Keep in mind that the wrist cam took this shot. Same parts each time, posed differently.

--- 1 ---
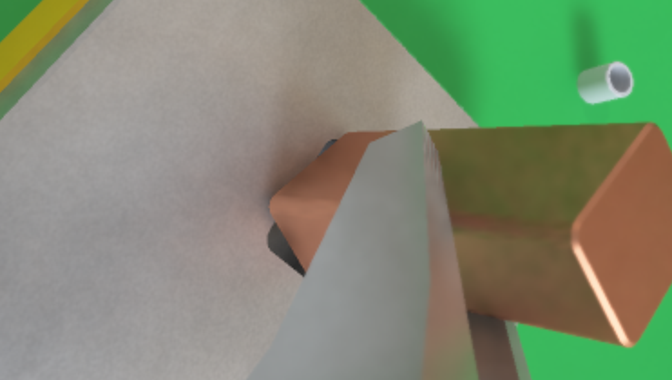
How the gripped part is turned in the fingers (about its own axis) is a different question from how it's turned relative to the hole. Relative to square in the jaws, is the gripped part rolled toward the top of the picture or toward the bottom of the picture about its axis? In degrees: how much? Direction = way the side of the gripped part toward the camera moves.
0 degrees
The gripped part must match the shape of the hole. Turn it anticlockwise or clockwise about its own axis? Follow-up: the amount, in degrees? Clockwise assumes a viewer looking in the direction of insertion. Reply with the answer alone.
anticlockwise, 18 degrees
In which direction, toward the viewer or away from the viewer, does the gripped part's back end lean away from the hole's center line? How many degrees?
0 degrees
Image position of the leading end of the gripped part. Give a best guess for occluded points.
[332, 201]
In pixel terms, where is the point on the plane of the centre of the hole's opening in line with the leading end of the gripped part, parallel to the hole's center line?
[330, 201]

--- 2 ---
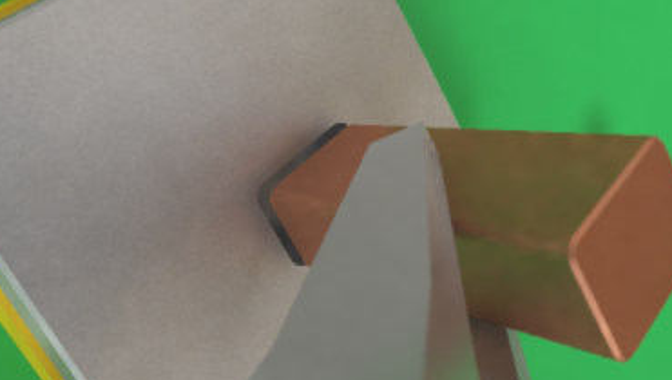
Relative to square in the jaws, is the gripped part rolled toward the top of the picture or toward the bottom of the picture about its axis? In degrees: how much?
0 degrees
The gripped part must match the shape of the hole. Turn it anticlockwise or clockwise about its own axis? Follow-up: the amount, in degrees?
0 degrees
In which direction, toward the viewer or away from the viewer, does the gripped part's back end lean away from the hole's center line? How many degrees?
0 degrees
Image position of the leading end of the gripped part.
[332, 193]
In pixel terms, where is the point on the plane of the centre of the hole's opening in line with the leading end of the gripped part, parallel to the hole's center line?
[322, 192]

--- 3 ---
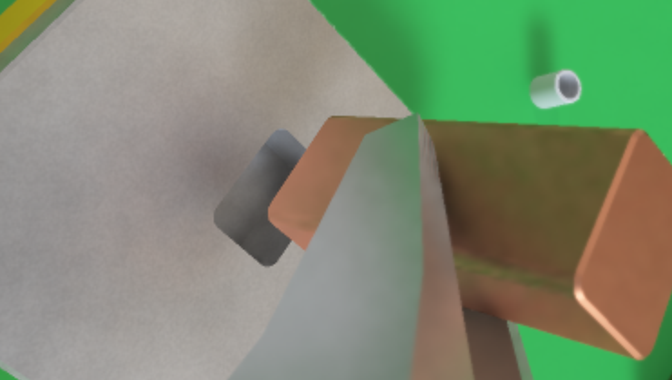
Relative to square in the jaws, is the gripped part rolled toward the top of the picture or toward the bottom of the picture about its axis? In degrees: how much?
down, 18 degrees
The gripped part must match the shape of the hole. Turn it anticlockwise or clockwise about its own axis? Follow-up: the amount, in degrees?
clockwise, 2 degrees
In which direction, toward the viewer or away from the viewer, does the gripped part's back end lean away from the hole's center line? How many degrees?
away, 1 degree
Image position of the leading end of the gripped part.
[328, 188]
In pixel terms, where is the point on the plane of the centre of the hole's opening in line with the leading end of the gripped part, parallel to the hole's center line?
[274, 179]
